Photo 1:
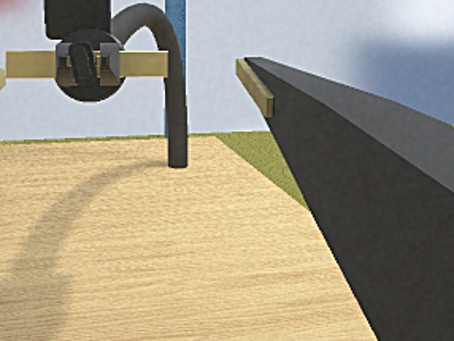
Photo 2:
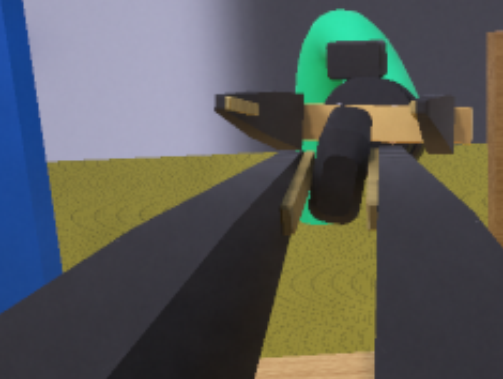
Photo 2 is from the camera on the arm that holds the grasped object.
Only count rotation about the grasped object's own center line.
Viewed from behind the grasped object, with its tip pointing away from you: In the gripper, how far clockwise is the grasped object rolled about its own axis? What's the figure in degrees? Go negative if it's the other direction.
+12
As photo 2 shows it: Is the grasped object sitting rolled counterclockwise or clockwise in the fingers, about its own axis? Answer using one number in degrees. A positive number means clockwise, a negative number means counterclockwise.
+12
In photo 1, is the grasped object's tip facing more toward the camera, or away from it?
toward
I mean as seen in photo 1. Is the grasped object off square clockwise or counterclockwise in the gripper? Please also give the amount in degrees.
counterclockwise, 12°
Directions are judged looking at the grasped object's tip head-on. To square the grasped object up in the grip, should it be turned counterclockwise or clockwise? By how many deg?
clockwise, 12°
